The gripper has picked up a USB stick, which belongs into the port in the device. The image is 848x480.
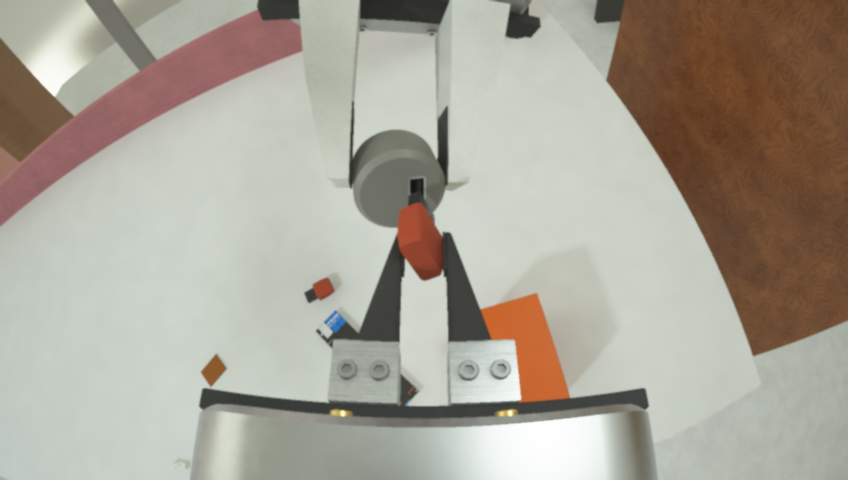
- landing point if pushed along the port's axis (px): (419, 197)
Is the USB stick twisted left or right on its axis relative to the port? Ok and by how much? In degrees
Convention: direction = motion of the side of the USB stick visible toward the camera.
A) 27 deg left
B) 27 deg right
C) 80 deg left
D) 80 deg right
A
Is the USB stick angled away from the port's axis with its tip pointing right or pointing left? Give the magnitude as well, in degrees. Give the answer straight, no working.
right, 11 deg
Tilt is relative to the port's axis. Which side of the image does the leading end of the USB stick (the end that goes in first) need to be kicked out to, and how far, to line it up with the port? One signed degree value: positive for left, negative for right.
11°
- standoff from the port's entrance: 5.1 mm
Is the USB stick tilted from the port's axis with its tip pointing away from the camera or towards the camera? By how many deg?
away, 5 deg
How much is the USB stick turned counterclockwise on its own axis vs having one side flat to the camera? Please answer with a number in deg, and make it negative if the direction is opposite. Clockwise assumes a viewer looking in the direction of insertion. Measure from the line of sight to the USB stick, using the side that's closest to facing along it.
+27
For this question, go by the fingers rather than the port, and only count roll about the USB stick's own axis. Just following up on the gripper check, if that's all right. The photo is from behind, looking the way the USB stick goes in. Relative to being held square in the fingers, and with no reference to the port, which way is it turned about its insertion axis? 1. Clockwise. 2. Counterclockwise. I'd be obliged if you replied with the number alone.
2
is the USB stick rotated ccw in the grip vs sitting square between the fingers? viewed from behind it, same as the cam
yes
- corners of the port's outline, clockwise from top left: (409, 179), (424, 177), (424, 206), (410, 208)
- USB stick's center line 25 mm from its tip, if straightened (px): (438, 252)
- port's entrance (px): (417, 193)
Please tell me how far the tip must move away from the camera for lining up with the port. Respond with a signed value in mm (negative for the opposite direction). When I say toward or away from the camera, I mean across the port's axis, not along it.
-2.2
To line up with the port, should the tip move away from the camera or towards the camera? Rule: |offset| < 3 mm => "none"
none
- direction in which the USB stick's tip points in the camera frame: [0.00, -0.62, 0.78]
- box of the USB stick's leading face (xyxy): [408, 190, 434, 220]
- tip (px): (421, 205)
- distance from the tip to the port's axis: 2.2 mm
